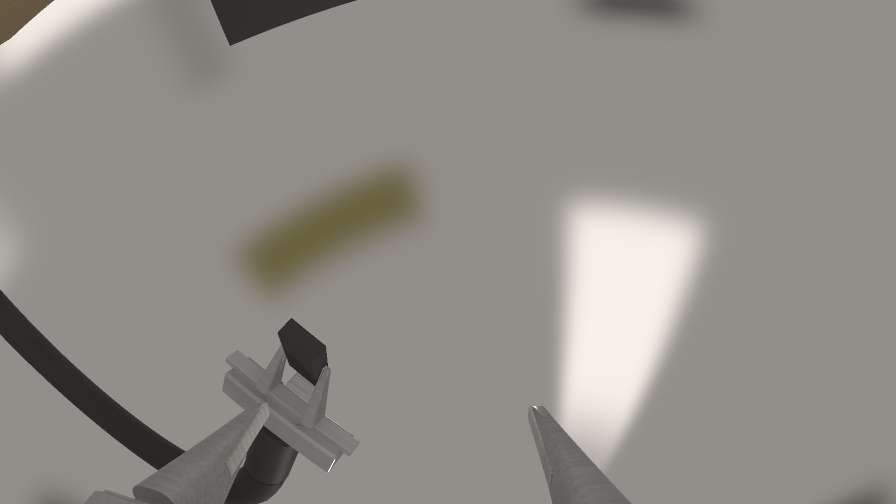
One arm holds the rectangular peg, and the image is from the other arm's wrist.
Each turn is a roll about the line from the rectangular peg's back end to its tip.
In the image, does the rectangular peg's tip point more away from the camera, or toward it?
toward
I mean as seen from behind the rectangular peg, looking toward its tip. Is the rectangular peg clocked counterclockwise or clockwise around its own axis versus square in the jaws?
counterclockwise
